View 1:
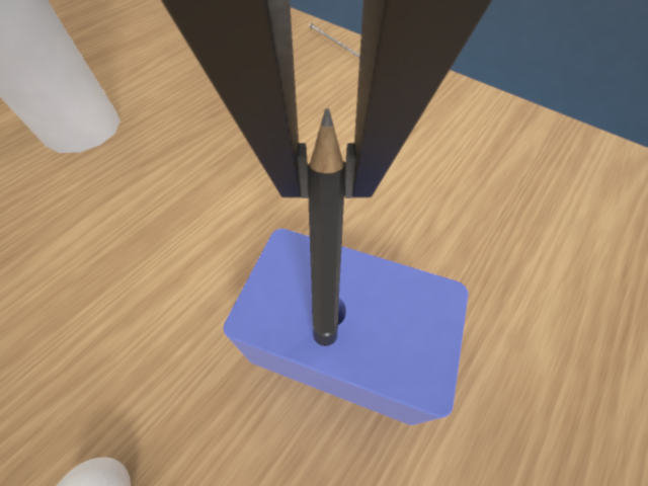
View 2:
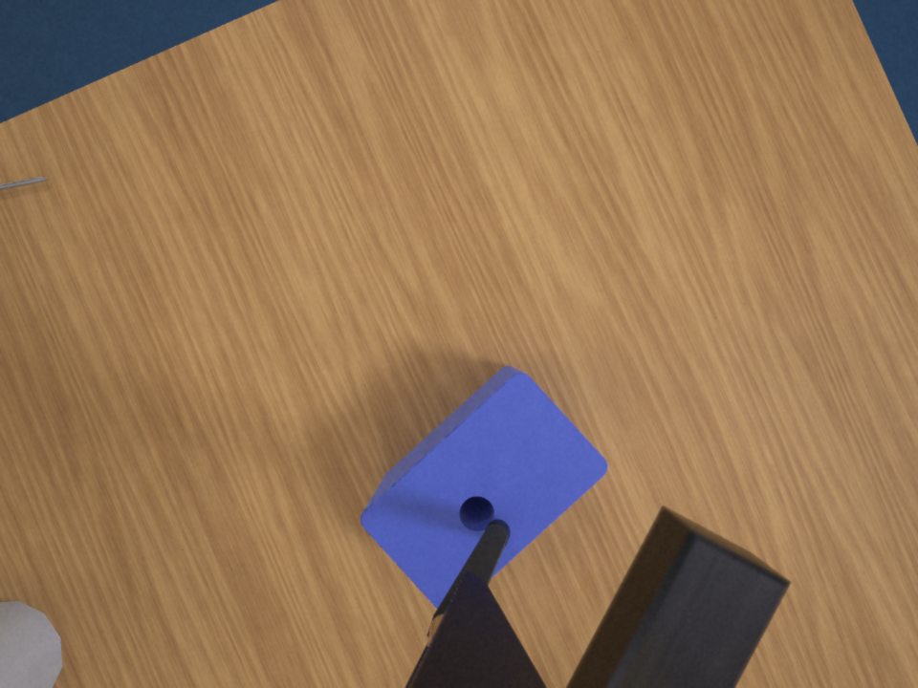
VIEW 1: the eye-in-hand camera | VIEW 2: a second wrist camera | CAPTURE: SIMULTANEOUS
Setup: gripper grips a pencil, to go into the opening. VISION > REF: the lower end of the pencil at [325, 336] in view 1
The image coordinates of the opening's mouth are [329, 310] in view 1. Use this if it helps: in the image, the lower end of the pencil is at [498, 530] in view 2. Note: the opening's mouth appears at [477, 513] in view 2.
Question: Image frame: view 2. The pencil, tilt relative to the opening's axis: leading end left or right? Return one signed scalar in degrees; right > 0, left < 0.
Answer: +12.5
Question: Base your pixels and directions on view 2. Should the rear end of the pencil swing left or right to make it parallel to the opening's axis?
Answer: right
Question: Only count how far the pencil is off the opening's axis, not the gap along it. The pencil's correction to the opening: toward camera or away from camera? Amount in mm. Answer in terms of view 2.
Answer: Toward camera, 7.5 mm.
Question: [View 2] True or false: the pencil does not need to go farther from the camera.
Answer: True
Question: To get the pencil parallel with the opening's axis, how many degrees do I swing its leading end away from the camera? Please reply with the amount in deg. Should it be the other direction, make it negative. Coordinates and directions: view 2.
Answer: -9.5
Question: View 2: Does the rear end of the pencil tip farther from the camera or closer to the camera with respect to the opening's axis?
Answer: closer
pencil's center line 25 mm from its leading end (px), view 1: [325, 296]
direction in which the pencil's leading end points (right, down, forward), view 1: [-0.01, 0.74, 0.67]
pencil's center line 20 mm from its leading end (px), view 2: [490, 548]
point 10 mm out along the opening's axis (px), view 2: [477, 524]
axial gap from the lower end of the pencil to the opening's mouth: 1.2 mm
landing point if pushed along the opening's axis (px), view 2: [498, 529]
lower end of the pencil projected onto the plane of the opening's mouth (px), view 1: [325, 337]
